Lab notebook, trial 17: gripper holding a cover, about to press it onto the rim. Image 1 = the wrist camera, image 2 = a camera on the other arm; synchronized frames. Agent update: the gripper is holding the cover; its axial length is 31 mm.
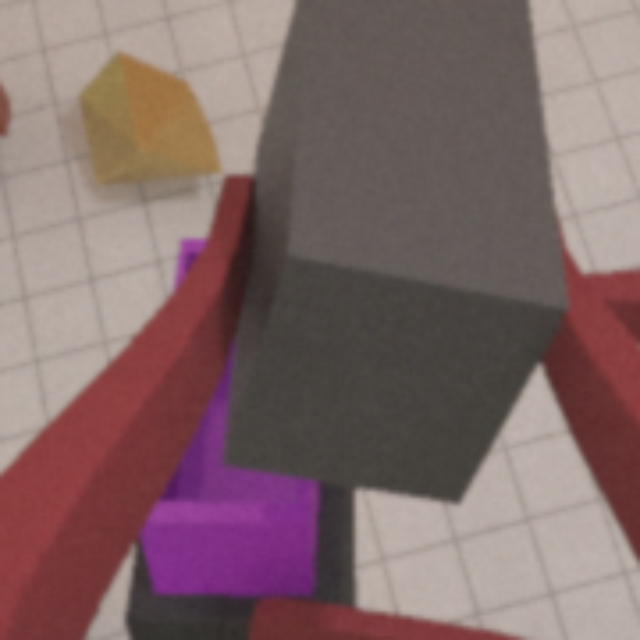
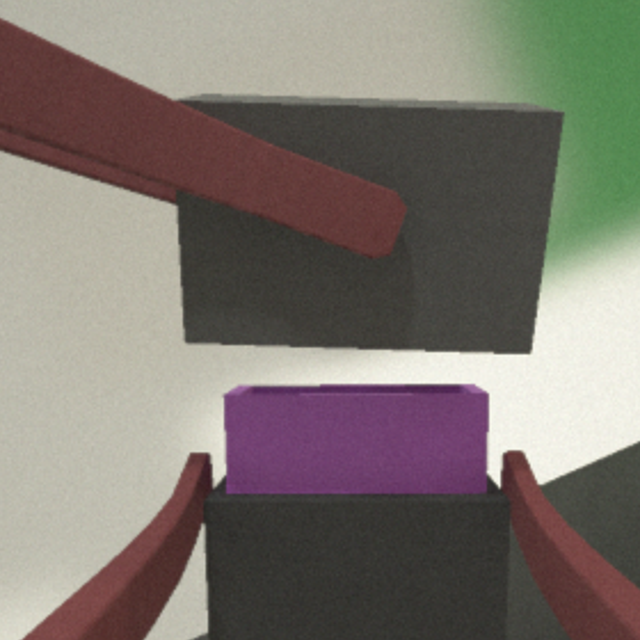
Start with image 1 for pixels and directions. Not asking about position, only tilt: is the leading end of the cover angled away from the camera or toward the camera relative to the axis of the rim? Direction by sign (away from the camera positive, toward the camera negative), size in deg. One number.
-1
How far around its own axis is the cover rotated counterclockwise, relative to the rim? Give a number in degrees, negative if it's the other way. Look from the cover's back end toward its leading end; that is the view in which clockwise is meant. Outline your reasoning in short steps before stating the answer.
Across its leading end, its midline runs from [240, 289] to [451, 329]
Matched to the rim, that would run from [240, 289] to [451, 329]
So it's rolled about 0°
=> 0
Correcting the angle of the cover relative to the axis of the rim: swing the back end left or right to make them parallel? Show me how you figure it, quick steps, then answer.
Leading end at [347, 309]
30 mm back along its center line: [422, 110]
If it were straight, that would be at [342, 109]
The difference has a component of 80.4 px right
At about 10.27 px/mm, that's 80.4 / 10.27 = 7.8 mm
Its back end leans asin(7.8 / 30) = 15° that way, so its leading end points left
=> Left
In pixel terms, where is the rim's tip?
[238, 367]
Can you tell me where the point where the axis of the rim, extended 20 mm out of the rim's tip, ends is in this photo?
[224, 255]
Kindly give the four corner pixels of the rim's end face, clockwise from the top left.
[180, 237], [323, 239], [308, 524], [137, 521]
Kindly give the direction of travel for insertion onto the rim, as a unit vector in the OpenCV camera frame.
[0.02, 0.67, 0.74]
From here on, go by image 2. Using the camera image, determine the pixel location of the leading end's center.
[357, 325]
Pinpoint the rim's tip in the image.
[355, 388]
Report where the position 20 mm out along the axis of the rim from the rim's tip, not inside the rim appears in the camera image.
[355, 267]
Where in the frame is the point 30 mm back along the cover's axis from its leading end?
[366, 110]
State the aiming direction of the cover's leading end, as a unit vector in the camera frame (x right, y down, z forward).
[-0.03, 0.89, 0.45]
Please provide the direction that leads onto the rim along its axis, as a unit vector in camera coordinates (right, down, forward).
[0.01, 0.98, 0.20]
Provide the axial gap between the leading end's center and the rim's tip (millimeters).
10.8 mm
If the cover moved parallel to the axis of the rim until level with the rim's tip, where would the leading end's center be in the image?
[357, 396]
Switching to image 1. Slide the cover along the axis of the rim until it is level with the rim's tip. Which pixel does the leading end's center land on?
[348, 367]
